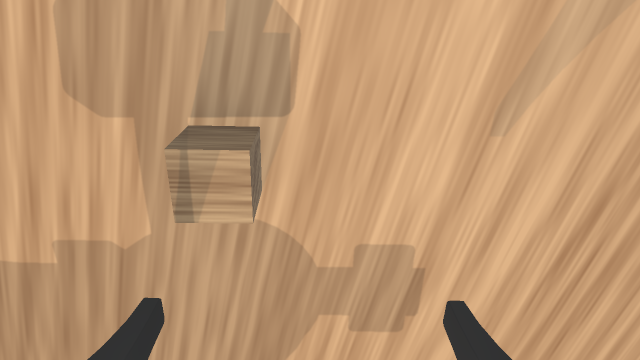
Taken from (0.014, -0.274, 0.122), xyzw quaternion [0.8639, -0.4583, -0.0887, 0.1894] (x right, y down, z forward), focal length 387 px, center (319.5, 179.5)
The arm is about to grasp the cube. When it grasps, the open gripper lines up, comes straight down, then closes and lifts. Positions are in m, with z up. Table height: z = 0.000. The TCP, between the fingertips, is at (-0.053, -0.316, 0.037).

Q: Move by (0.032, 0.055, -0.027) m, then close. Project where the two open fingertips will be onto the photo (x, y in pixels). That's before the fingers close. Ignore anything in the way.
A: (66, 85) and (348, 92)

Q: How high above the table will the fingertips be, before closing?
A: 0.010 m

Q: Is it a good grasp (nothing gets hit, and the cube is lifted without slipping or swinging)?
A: No.
